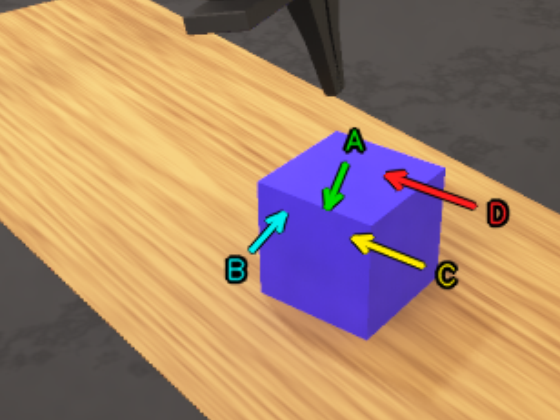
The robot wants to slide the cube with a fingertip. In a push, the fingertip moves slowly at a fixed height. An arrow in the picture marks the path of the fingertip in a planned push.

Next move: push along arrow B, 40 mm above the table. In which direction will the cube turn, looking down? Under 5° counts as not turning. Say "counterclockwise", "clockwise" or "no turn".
clockwise
